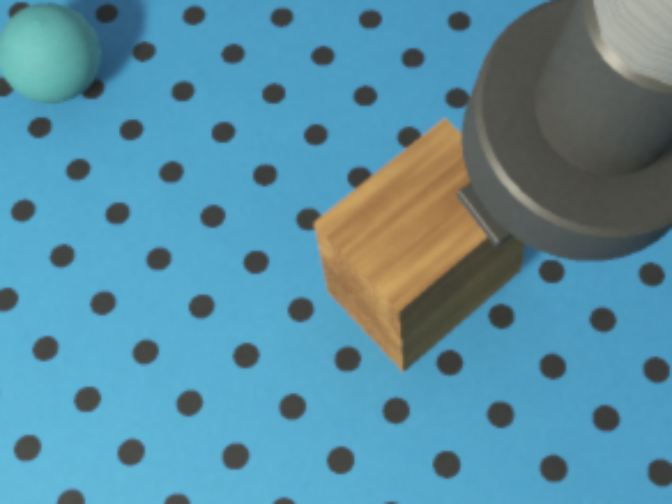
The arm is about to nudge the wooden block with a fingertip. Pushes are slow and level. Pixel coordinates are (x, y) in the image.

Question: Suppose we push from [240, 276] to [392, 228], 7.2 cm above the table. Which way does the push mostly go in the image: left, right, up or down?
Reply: right

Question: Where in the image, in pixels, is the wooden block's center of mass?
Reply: [423, 248]

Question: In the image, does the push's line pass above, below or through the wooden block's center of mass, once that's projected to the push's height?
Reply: Through it

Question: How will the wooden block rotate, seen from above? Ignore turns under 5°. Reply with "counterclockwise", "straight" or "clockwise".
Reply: straight
